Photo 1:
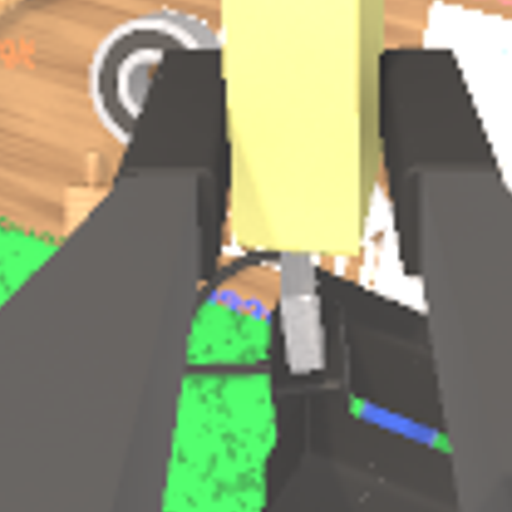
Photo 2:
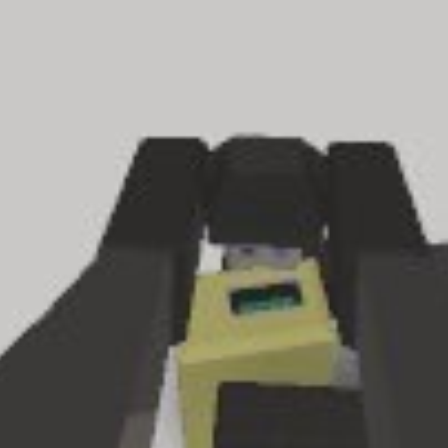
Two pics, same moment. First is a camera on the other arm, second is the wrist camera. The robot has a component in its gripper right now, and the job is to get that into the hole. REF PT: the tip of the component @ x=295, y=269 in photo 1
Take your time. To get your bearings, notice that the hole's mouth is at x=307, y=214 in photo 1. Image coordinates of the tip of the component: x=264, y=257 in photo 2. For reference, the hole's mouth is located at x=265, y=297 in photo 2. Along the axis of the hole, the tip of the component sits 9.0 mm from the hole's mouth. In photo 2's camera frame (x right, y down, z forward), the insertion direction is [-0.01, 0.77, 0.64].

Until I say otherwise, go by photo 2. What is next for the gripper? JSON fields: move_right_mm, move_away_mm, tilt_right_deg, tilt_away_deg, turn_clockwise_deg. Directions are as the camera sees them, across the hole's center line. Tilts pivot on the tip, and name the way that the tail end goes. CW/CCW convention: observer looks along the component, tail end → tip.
{"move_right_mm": 0.4, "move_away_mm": -1.8, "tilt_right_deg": 0, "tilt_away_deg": 6, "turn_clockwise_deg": -11}
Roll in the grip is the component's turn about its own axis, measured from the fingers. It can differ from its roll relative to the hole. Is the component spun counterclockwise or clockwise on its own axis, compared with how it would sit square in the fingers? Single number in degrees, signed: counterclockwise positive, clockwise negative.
0
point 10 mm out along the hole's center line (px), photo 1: x=308, y=277
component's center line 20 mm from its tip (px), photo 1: x=312, y=388
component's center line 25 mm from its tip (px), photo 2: x=266, y=172
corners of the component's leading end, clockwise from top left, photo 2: x=229, y=244, x=300, y=246, x=300, y=270, x=227, y=269
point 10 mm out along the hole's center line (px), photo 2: x=266, y=263
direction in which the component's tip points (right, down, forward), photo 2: [-0.01, 0.70, 0.71]
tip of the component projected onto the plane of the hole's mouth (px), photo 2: x=263, y=288
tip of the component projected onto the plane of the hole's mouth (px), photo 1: x=294, y=213
